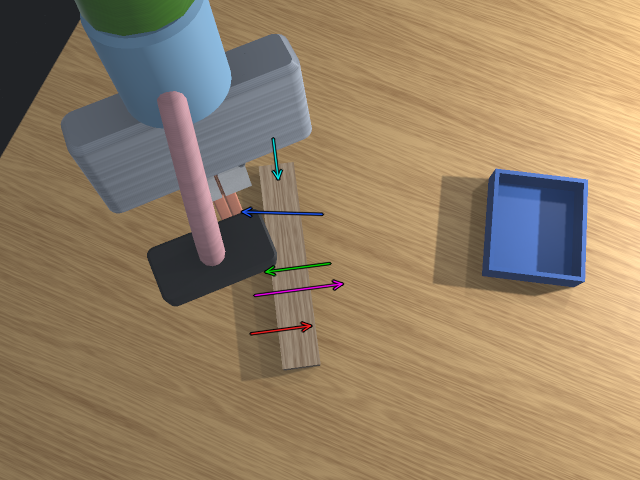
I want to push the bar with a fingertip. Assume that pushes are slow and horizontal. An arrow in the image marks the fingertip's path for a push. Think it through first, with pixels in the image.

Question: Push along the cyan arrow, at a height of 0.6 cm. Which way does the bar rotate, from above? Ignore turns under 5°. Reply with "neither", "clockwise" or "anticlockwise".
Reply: Center of mass: (288, 263)
Path: (273, 138) to (278, 178)
The line of the push goes through the center of mass.
That leaves almost no lever to turn it.
Answer: neither
